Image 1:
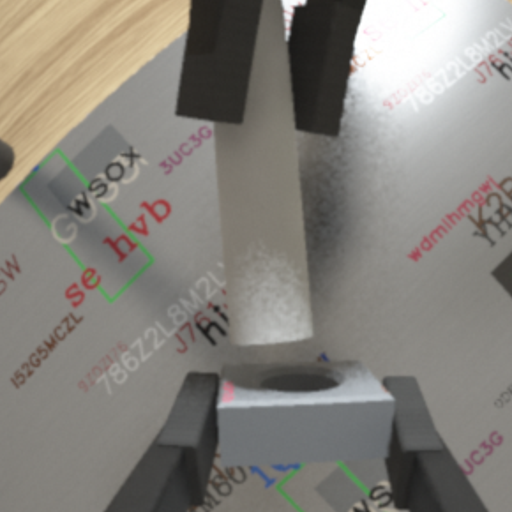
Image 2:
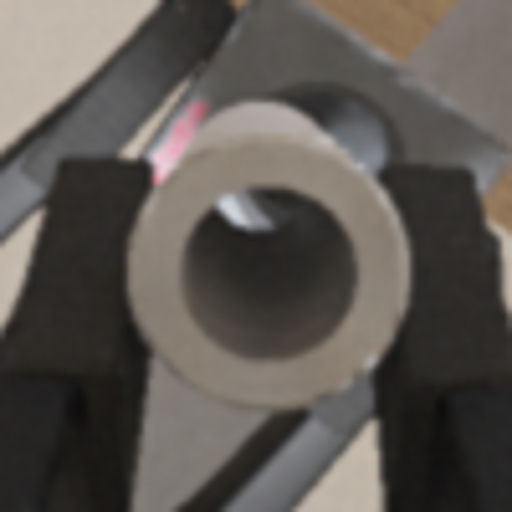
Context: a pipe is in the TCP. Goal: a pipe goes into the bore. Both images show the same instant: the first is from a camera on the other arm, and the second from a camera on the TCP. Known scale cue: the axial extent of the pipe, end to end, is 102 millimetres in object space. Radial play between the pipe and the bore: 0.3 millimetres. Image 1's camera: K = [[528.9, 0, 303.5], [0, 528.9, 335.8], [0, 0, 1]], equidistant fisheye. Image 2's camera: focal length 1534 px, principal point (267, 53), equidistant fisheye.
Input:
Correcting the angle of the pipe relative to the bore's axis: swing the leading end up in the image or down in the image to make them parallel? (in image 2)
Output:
Up

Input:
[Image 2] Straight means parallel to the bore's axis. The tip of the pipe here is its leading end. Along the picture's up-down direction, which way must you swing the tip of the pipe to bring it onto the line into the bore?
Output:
Upward

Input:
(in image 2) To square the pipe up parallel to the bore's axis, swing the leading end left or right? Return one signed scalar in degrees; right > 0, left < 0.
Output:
1.0

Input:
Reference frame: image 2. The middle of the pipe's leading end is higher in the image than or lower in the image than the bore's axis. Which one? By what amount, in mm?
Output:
Higher, 1.1 mm
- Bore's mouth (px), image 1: (298, 378)
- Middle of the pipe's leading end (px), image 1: (272, 339)
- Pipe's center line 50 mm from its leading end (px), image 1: (256, 163)
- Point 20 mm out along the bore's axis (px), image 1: (298, 311)
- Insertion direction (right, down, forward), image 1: [0.00, 0.98, 0.21]
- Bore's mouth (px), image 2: (318, 168)
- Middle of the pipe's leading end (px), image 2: (259, 180)
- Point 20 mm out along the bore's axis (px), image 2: (321, 198)
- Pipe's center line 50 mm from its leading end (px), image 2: (263, 212)
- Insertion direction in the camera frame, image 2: [0.00, -0.14, 0.99]
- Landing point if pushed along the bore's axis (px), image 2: (260, 161)
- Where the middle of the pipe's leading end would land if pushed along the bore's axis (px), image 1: (272, 383)

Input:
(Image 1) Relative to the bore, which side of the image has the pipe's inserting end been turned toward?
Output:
Right

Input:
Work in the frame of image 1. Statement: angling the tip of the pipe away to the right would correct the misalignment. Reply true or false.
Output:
false
